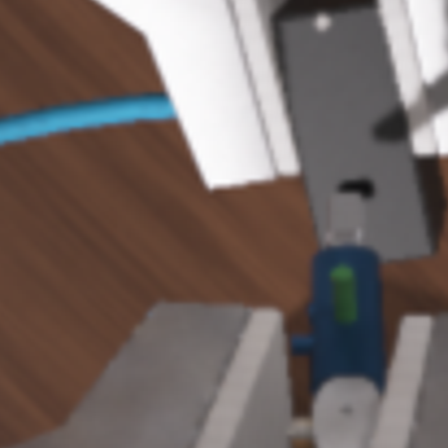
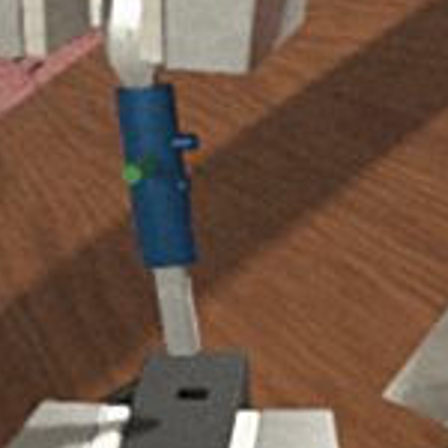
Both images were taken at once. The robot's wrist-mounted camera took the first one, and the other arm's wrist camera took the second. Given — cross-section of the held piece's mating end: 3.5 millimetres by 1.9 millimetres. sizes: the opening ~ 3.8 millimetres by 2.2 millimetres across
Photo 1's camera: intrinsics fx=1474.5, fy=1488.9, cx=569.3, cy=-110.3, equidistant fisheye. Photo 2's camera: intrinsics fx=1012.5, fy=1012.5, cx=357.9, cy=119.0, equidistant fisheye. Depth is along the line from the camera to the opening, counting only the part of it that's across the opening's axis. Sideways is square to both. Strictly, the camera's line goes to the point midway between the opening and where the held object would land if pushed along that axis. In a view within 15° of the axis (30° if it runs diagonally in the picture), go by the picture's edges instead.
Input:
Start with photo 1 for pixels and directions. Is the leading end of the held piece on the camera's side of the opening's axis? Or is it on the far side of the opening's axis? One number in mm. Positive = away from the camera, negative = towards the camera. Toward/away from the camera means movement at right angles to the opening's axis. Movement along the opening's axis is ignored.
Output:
-1
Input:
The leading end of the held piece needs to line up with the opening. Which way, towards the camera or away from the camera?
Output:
Away
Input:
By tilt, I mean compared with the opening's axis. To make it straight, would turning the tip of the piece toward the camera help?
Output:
No
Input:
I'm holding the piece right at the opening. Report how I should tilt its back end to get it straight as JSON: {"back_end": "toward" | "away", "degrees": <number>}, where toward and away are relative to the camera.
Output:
{"back_end": "toward", "degrees": 8}
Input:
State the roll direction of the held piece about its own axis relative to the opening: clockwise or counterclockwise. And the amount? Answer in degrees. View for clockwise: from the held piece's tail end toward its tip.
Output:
Unclear from this view: probably between 18° clockwise and 10° counterclockwise. I'd look again from closer, or from another side.
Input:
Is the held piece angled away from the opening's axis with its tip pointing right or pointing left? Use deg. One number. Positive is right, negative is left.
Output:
-12
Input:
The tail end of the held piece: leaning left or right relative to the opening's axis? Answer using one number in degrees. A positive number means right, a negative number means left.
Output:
+12
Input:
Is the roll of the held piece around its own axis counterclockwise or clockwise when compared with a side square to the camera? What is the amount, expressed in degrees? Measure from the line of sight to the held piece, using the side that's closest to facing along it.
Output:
Can't tell exactly from this view: somewhere between 22° clockwise and 10° counterclockwise. A closer look or another angle would help.
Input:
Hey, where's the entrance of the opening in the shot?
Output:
(356, 190)
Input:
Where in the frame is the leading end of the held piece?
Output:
(344, 200)
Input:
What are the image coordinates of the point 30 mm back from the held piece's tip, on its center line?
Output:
(349, 392)
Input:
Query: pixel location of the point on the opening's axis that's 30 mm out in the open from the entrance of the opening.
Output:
(308, 307)
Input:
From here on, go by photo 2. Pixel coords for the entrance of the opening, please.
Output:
(191, 393)
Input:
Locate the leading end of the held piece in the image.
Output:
(184, 352)
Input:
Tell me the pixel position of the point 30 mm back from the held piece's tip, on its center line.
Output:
(142, 81)
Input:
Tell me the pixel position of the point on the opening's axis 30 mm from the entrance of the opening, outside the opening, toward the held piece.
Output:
(167, 156)
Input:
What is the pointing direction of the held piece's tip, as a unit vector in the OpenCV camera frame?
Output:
[0.11, 0.98, 0.17]
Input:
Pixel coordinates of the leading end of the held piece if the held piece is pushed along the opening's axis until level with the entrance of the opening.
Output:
(190, 400)
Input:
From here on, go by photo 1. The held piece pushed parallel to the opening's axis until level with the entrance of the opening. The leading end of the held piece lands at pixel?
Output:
(354, 178)
